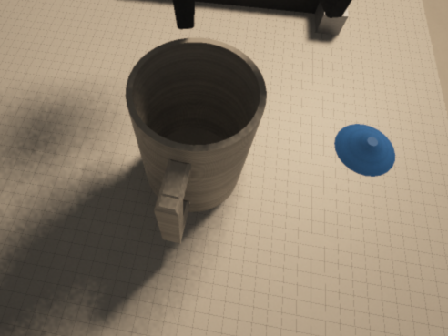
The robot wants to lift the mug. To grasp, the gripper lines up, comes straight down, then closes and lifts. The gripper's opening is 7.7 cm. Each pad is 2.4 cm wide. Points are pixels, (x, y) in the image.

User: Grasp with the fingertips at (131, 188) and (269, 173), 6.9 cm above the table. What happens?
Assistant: It's held firmly, and lifts cleanly.
